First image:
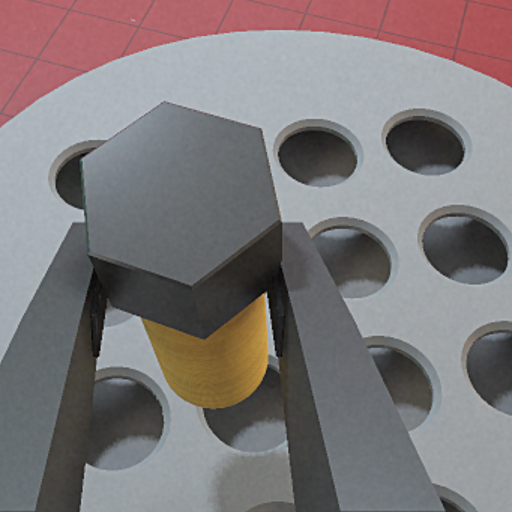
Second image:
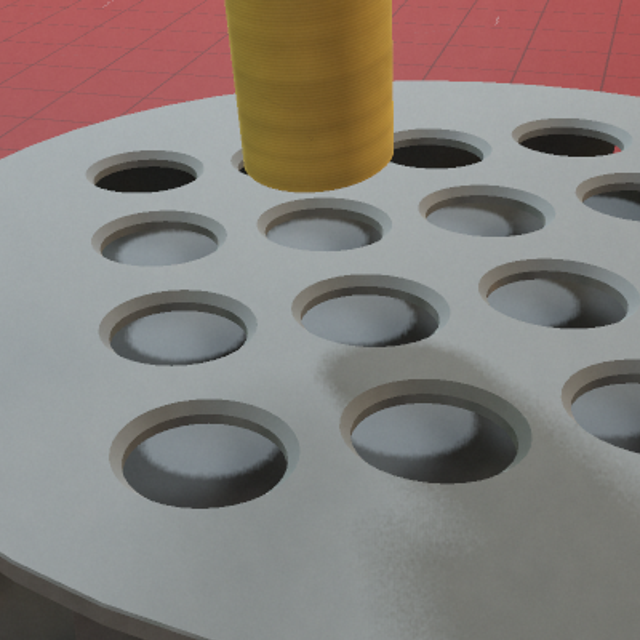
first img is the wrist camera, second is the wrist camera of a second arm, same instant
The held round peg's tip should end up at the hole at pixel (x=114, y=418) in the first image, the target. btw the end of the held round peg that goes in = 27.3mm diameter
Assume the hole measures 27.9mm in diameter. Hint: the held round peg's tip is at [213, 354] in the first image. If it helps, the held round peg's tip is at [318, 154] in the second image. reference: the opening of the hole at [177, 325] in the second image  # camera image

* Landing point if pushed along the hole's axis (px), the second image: [313, 314]
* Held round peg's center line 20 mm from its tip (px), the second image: [310, 46]
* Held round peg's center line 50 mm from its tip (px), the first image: [195, 272]
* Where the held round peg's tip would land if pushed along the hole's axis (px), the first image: [211, 408]
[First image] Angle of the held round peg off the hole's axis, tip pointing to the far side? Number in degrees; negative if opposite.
7
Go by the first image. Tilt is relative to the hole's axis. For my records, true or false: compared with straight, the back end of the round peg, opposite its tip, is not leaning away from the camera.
True
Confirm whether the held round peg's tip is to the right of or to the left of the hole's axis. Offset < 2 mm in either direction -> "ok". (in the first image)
Right
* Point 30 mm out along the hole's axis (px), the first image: [106, 371]
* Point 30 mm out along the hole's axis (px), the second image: [169, 180]
